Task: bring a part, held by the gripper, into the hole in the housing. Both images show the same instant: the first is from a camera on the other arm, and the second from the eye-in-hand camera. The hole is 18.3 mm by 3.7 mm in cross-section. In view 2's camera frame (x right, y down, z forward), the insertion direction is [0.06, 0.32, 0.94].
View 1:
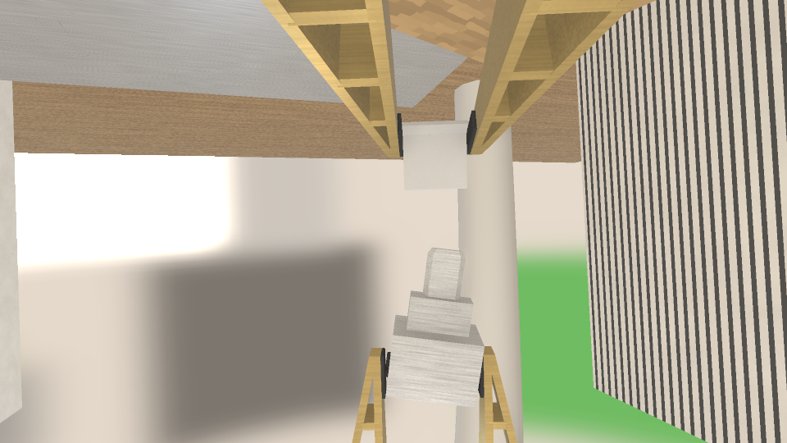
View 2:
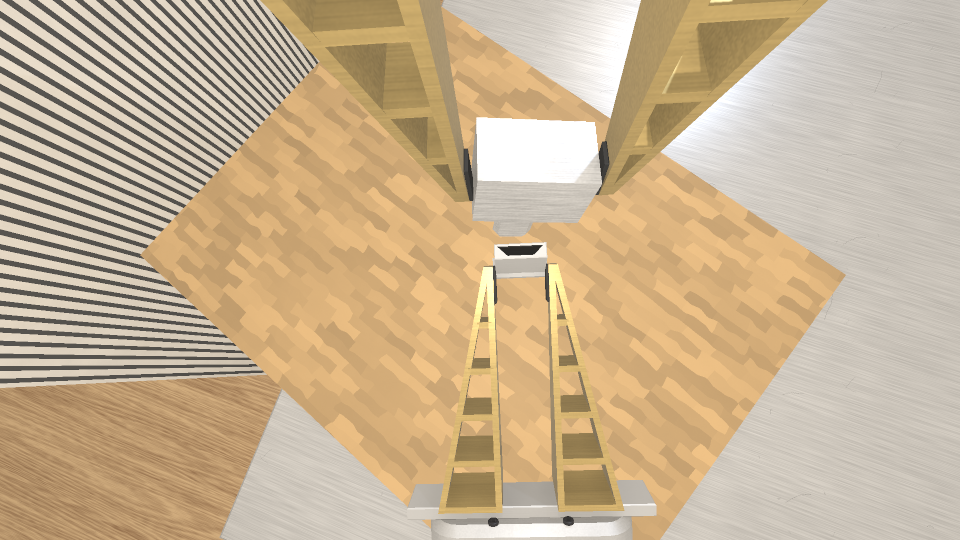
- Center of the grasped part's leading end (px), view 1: (447, 249)
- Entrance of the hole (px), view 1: (435, 189)
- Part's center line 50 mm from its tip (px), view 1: (430, 375)
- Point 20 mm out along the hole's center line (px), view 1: (436, 242)
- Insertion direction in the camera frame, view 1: [-0.03, -0.99, -0.12]
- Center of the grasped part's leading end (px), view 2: (510, 234)
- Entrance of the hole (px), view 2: (520, 250)
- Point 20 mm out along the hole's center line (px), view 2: (520, 231)
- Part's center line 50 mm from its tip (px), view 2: (535, 160)
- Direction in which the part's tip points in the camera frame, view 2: [-0.09, 0.33, 0.94]
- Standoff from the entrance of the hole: 22.4 mm
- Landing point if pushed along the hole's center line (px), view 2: (511, 255)
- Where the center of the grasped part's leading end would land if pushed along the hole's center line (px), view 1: (446, 188)

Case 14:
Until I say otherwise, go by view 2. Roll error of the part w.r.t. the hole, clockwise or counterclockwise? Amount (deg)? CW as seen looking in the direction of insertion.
0 deg

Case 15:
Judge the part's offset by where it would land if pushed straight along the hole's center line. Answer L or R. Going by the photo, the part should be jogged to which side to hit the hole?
R

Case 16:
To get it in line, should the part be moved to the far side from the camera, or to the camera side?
To the far side from the camera, 2.3 mm.

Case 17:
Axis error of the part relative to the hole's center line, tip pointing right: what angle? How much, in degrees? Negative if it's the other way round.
-8

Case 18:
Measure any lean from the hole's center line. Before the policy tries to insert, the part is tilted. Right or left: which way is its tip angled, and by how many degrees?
Left, 8 degrees
